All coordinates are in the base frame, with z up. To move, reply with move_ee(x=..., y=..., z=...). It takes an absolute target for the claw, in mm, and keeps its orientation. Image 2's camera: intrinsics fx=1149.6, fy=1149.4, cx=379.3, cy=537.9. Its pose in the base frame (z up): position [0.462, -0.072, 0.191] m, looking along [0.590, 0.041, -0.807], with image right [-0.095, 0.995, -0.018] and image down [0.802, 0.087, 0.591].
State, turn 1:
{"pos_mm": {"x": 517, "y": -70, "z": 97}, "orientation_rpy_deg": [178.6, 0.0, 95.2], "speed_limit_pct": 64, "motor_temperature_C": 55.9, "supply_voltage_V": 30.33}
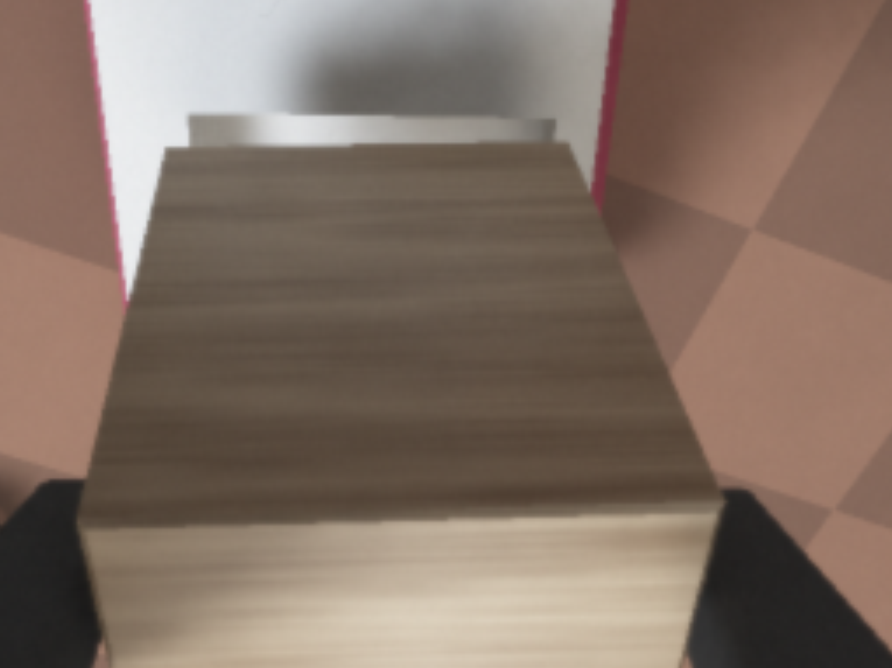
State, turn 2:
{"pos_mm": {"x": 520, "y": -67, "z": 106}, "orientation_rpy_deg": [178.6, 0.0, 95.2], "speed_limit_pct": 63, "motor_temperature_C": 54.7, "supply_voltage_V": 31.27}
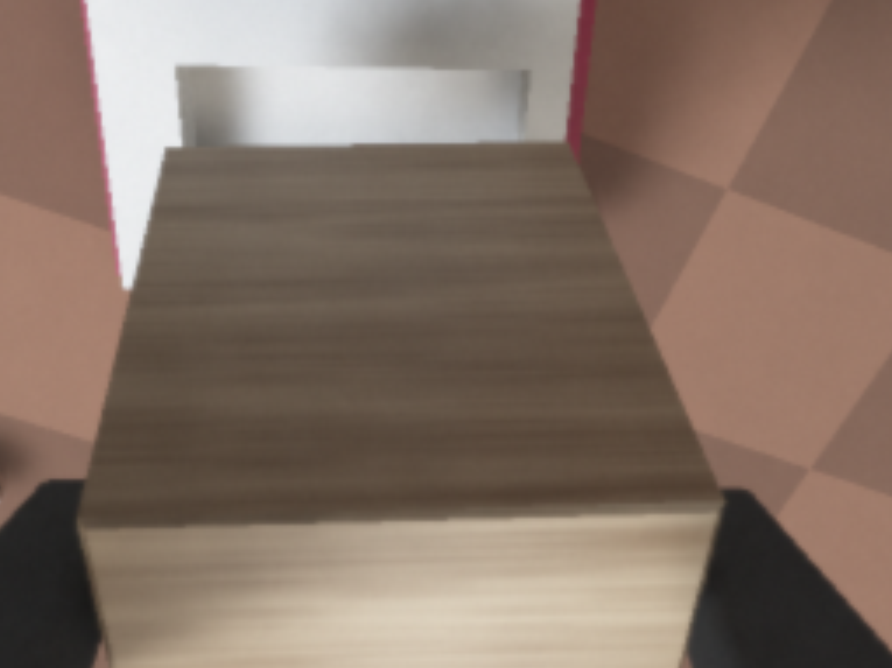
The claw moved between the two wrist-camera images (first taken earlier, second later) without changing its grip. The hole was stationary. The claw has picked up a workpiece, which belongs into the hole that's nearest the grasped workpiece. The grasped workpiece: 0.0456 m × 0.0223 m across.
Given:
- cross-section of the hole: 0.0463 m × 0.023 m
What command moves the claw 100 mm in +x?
move_ee(x=620, y=-67, z=106)
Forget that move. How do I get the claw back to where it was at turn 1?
move_ee(x=517, y=-70, z=97)
